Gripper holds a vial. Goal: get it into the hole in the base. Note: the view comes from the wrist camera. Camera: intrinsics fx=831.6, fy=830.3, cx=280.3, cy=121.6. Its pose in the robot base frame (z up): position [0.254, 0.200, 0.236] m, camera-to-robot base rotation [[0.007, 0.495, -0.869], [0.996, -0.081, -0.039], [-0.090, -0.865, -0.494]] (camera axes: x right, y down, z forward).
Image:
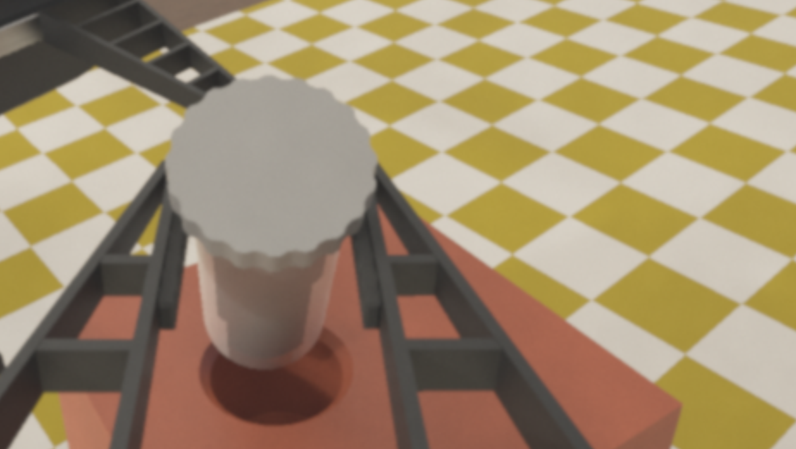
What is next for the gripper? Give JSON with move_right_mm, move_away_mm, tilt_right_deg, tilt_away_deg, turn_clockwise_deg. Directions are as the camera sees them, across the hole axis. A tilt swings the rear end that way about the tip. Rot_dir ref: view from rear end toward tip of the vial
{"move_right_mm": 2.1, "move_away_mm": -9.0, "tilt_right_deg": -2, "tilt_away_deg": 29, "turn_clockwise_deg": 0}
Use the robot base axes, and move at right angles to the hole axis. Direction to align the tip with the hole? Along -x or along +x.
+x
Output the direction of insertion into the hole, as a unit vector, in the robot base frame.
[0.05, -0.07, -1.00]
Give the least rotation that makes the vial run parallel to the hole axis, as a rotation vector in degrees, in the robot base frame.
[3, -29, 2]
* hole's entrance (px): (276, 366)
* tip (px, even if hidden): (264, 310)
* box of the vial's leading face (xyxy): [210, 261, 318, 364]
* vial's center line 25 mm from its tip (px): (266, 258)
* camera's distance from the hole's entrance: 17.0 cm
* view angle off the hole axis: 47°
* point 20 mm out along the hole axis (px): (274, 285)
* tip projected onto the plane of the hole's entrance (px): (265, 335)
